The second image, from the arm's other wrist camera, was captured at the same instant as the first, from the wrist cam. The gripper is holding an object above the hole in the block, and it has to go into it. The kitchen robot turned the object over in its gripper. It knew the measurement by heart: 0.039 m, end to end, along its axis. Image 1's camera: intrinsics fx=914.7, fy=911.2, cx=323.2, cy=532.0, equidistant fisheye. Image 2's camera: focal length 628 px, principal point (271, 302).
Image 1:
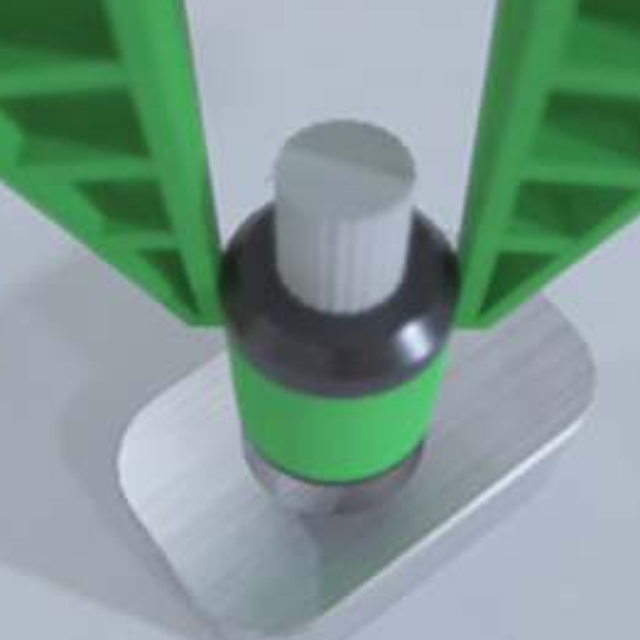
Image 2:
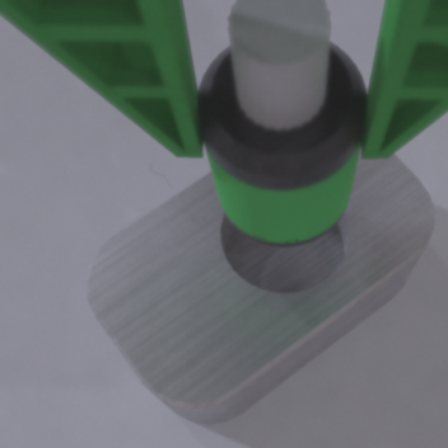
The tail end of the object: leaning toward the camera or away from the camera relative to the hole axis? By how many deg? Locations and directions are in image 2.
2° toward
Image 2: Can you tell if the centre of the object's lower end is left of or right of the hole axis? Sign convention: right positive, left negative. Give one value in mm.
-0.2
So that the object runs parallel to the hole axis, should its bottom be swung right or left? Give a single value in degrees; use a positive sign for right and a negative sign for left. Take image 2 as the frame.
-1
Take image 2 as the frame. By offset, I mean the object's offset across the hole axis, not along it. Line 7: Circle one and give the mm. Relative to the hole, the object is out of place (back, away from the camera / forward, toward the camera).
Back, away from the camera, 2.3 mm
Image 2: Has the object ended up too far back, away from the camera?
Yes
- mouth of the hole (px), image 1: (332, 428)
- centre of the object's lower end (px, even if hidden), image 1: (333, 406)
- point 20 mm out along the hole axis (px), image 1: (332, 349)
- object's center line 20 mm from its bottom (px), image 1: (338, 307)
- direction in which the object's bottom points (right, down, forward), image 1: [-0.01, 0.33, 0.94]
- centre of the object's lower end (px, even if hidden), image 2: (284, 190)
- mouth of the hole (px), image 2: (284, 232)
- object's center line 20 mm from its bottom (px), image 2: (282, 123)
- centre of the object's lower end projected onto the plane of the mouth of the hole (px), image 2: (283, 220)
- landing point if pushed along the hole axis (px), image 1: (333, 445)
